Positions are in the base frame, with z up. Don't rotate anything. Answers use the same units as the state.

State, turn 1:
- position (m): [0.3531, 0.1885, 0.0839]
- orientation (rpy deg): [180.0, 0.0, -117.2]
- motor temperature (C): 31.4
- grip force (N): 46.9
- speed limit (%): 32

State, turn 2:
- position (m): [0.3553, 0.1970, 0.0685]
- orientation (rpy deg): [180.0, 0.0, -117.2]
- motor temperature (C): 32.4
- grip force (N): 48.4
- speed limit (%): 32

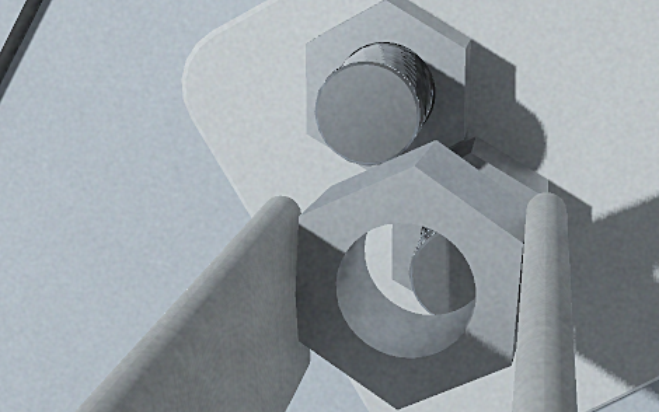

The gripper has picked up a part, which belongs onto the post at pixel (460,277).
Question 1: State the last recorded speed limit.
32%

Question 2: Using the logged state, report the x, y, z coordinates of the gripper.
[0.3553, 0.1970, 0.0685]

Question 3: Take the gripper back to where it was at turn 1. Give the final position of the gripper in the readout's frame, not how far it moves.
[0.3531, 0.1885, 0.0839]
